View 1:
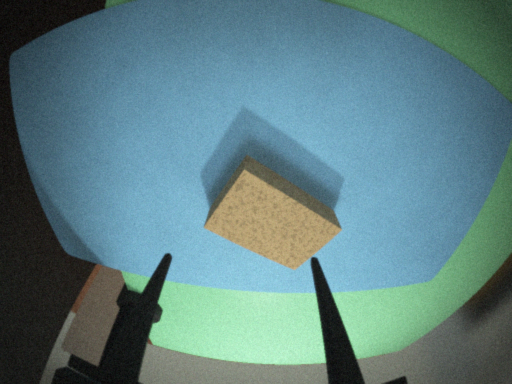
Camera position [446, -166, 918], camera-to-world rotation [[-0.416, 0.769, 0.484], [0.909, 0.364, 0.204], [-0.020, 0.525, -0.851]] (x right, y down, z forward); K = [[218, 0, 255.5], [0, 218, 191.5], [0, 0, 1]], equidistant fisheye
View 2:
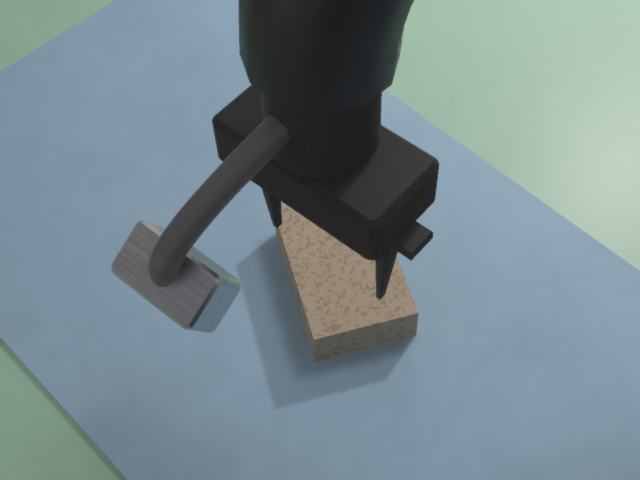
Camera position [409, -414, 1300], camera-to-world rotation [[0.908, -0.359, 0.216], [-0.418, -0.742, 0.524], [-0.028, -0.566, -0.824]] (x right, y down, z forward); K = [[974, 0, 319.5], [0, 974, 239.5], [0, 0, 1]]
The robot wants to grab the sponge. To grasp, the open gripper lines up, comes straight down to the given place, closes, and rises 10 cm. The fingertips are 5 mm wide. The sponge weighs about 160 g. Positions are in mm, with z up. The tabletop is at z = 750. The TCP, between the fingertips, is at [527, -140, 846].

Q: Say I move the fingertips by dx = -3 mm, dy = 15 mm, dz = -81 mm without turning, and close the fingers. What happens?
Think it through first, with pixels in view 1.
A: Open fingertips: [222, 185] and [310, 185]
Their height above the table: 15 mm
Way in: clear.
The fingers overlap it by 14 mm from their tips.
They meet a corner or a slope.
That's too steep for friction to hold.
Answer: It slips out as the fingers close.

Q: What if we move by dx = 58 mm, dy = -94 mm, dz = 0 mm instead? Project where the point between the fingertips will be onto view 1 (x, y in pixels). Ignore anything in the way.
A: [85, 255]

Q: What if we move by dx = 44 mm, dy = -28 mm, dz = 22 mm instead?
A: [162, 314]

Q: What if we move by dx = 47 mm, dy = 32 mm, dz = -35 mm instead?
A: [258, 272]

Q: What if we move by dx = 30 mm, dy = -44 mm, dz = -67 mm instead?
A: [181, 199]

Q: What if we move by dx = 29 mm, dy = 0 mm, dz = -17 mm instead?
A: [224, 265]

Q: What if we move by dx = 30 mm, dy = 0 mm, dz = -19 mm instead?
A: [224, 264]

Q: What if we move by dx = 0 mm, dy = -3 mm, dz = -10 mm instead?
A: [235, 243]

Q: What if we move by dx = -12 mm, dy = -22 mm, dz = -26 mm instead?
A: [213, 197]
